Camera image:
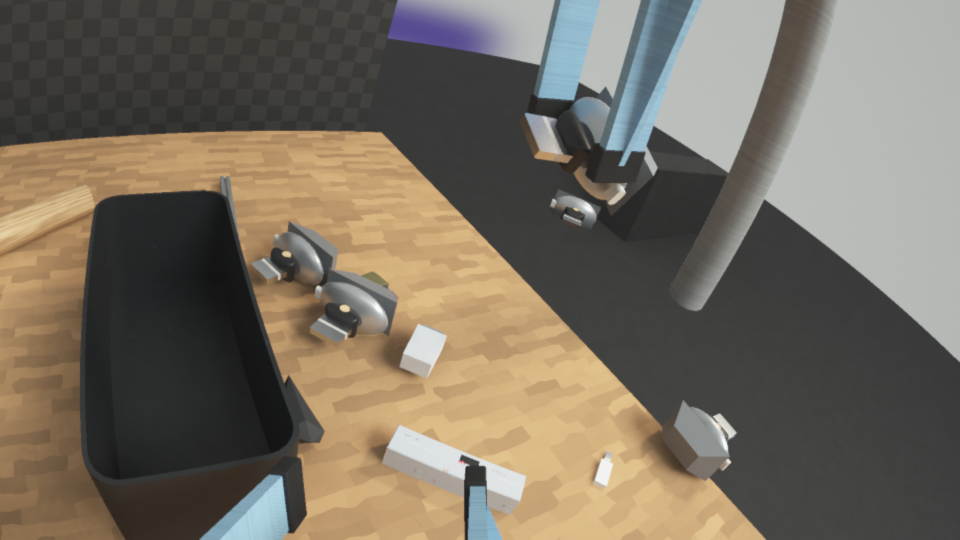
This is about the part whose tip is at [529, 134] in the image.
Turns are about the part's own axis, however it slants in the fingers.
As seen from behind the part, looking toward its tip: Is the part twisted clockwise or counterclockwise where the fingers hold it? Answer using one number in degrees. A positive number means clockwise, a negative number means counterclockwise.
-23.6
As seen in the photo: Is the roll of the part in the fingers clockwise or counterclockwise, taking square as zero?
clockwise
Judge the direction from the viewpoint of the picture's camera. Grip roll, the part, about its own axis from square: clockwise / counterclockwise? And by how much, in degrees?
clockwise, 23.6 degrees
